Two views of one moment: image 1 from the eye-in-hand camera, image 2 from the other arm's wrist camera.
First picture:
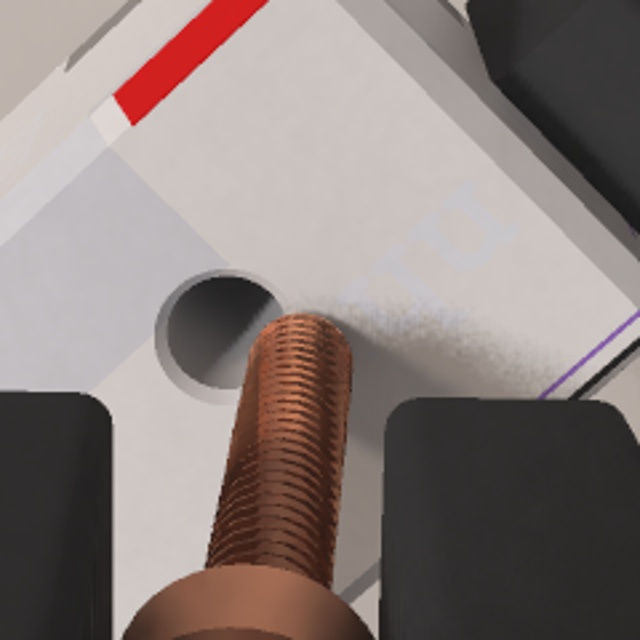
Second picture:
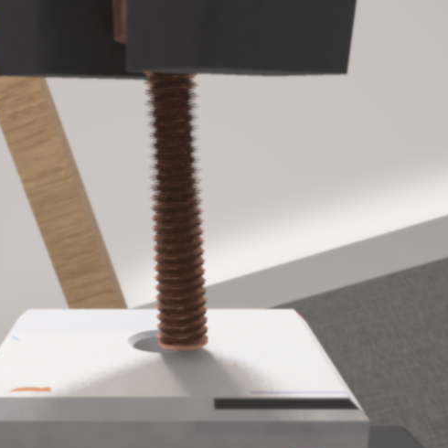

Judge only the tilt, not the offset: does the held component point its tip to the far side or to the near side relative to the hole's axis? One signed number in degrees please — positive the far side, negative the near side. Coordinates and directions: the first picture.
1

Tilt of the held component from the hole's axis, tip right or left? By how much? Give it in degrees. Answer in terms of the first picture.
Right, 5°

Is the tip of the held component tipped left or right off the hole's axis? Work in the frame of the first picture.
Right

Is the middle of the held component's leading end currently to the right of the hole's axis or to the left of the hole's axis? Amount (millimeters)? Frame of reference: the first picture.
Right, 4 mm

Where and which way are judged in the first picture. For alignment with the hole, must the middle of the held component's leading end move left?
Yes

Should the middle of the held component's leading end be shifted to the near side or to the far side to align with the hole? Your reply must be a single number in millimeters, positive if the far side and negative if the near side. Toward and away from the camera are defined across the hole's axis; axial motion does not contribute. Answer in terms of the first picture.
-1

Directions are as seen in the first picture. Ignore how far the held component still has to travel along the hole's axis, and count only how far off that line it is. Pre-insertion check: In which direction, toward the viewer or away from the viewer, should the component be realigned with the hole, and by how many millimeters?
Toward the viewer, 1 mm
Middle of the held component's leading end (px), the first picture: (301, 359)
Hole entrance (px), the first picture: (227, 337)
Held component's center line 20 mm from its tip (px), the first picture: (268, 572)
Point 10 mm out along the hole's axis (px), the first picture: (223, 431)
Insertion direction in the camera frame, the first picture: [0.00, -0.23, 0.97]
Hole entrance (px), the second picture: (162, 340)
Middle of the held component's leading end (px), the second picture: (183, 344)
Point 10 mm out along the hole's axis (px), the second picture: (162, 242)
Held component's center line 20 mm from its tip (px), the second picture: (173, 130)
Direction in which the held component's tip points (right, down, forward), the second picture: [0.05, 0.98, 0.19]
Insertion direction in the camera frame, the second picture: [0.00, 0.97, 0.25]
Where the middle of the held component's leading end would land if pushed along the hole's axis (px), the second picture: (183, 351)
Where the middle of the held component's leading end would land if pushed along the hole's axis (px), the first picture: (301, 353)
